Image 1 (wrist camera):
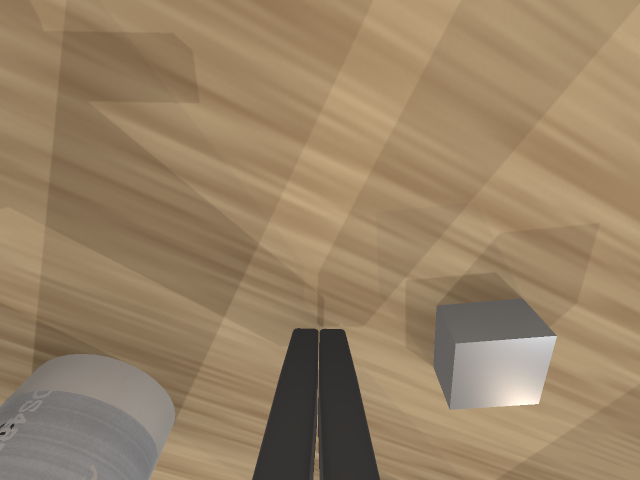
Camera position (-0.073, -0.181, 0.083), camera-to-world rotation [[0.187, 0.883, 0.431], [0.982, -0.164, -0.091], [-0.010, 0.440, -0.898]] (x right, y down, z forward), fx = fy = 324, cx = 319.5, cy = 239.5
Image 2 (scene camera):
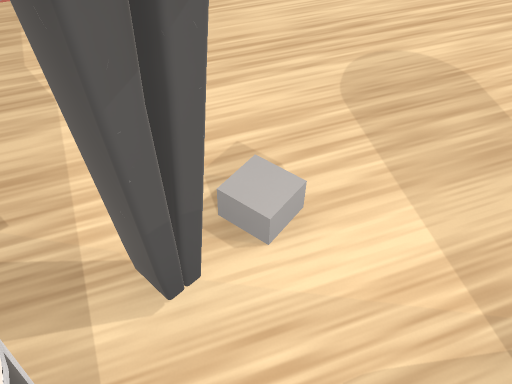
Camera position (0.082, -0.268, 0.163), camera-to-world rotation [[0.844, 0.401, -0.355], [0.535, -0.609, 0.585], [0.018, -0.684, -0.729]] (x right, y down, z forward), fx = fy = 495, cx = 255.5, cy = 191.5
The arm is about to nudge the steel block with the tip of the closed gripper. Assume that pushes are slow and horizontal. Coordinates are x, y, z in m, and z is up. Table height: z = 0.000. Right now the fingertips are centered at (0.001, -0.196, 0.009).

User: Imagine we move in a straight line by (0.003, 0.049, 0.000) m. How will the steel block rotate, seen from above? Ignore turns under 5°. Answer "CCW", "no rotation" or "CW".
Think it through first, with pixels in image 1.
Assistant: The push goes from (318, 355) to (483, 340).
In image 1, it goes mostly right.
The center of mass is at (486, 353).
The push's line passes above the center of mass.
Pushing right, above the center of mass, turns it clockwise.
Answer: CW

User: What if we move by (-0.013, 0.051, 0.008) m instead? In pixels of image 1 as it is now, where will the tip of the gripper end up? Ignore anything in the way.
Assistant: (505, 314)

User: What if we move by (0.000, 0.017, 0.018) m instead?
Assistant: (382, 401)

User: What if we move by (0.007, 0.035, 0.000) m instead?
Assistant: (435, 356)

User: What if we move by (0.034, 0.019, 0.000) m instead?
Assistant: (392, 420)
